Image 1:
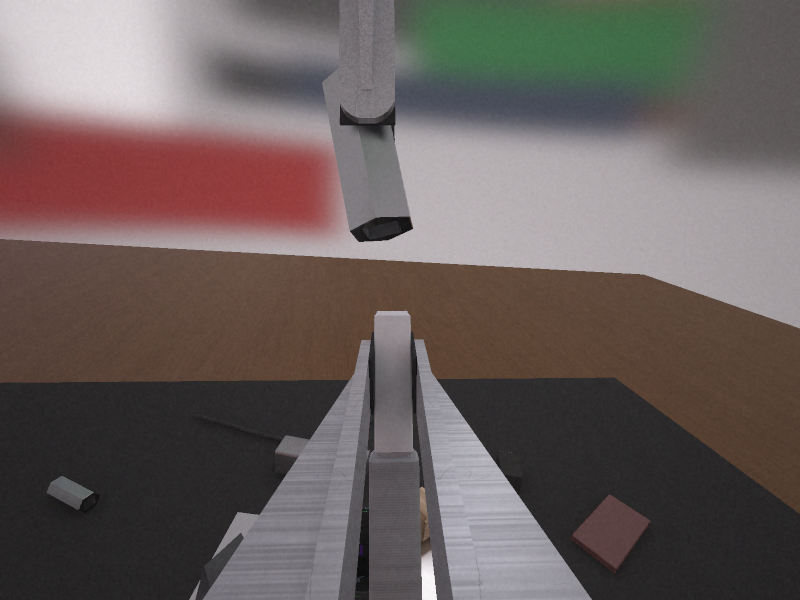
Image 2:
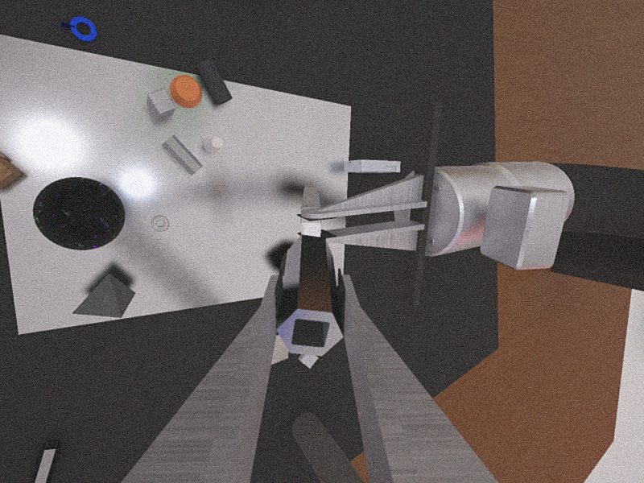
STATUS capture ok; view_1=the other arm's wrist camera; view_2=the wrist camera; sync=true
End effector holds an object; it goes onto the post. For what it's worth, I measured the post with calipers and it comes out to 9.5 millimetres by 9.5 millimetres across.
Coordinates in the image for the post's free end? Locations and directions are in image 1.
(392, 312)
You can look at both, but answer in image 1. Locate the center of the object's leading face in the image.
(382, 230)
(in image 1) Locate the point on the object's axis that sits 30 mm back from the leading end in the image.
(363, 135)
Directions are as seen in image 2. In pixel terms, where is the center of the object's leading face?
(310, 253)
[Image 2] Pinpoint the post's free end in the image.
(311, 233)
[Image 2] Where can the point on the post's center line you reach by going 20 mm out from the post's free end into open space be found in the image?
(311, 245)
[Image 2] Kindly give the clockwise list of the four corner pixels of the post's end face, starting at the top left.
(302, 225), (319, 225), (318, 240), (303, 240)
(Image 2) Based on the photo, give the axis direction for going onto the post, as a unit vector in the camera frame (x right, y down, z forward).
[-0.04, -0.29, 0.96]
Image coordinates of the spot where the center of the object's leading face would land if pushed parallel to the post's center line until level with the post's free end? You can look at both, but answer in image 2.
(310, 237)
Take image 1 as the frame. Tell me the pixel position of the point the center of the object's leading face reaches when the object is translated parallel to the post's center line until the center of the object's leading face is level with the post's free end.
(383, 313)
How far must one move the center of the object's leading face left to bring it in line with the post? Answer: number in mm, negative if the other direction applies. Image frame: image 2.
-0.2
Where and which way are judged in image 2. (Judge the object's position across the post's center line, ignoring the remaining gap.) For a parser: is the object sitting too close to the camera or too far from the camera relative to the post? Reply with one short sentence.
It is too far from the camera.
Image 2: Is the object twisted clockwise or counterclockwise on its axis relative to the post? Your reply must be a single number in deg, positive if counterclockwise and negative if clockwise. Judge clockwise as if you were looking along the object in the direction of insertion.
-9
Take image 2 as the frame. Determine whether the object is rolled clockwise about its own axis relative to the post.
yes
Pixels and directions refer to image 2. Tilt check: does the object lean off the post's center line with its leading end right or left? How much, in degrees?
0 degrees
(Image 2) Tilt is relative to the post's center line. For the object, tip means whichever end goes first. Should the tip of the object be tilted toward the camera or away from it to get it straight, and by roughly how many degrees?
Away from the camera, 10°
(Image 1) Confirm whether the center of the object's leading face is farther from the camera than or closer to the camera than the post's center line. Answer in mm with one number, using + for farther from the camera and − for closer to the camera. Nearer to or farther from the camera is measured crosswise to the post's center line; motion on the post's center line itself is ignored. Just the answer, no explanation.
0.2
